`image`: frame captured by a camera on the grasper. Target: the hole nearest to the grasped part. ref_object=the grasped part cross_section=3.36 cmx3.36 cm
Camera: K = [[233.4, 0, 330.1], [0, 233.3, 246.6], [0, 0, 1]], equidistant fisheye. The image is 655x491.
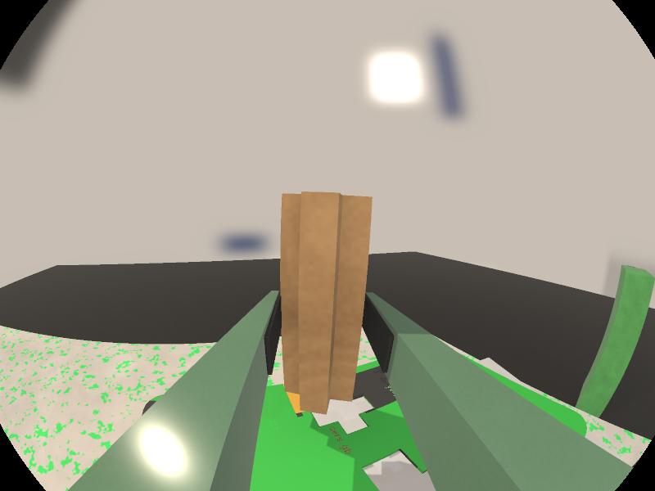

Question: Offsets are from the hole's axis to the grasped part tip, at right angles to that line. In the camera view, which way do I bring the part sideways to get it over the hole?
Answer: To the right
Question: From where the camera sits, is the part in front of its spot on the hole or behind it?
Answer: in front
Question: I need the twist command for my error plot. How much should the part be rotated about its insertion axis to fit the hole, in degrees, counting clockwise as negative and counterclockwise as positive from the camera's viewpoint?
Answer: 32.8°
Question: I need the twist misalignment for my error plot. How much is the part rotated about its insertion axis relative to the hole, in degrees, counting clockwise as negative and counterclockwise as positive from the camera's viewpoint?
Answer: -32.8°
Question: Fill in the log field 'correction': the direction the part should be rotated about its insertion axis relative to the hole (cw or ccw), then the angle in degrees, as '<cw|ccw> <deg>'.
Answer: ccw 32.8
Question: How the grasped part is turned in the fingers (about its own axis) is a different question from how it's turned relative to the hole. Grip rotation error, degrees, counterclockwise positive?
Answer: -13.7°
